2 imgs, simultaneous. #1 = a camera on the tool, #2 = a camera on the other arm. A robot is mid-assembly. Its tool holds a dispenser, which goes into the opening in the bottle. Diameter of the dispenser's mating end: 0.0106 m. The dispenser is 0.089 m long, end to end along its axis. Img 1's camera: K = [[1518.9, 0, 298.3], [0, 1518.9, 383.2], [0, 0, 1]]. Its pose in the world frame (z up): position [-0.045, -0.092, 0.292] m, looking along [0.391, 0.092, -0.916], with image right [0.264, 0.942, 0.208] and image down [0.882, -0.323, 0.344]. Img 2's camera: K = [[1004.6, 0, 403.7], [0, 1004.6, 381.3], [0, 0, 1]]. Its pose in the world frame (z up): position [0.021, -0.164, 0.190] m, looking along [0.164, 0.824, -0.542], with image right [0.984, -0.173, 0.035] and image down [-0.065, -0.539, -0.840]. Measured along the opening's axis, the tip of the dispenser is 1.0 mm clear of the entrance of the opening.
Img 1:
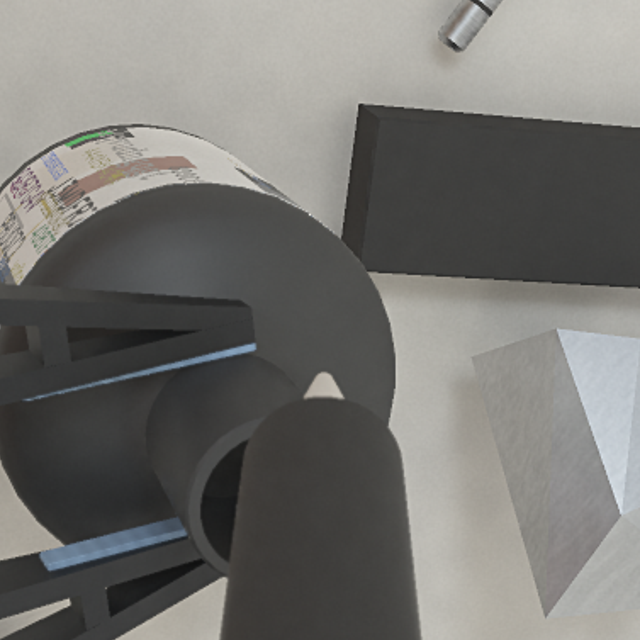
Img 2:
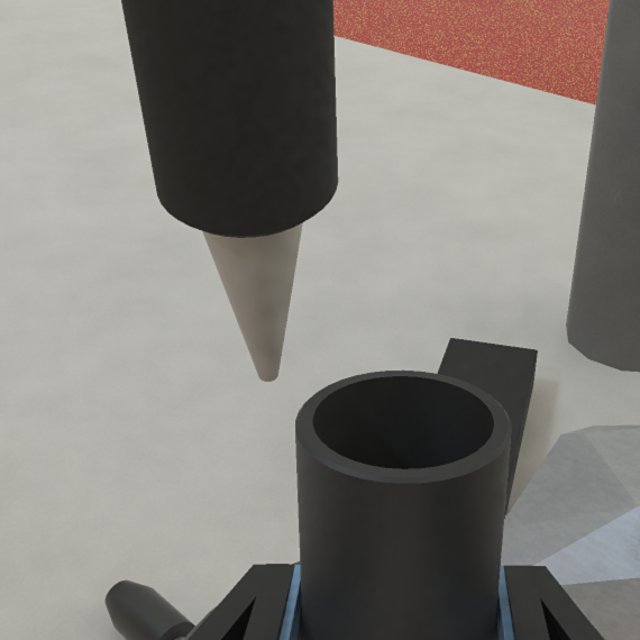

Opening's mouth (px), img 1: (275, 503)
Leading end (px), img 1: (323, 381)
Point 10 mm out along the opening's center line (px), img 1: (299, 537)
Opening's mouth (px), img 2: (403, 419)
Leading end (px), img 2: (268, 374)
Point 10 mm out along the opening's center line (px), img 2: (405, 329)
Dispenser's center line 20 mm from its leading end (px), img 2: (252, 223)
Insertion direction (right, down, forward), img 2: [-0.02, 0.88, 0.48]
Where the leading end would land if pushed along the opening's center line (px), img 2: (268, 383)
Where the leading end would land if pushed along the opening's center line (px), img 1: (321, 378)
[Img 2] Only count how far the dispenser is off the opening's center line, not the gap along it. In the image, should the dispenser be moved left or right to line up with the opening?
Right
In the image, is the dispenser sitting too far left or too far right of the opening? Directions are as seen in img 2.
Left
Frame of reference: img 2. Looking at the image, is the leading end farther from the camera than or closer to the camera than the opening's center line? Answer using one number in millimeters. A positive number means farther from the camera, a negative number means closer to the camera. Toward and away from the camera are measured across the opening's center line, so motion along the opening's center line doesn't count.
8
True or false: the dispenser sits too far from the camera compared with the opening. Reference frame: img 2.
True
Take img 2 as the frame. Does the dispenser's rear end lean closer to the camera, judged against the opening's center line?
Yes
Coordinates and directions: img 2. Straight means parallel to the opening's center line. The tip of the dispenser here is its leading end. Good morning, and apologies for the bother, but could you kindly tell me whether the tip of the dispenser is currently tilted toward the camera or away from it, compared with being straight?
Away
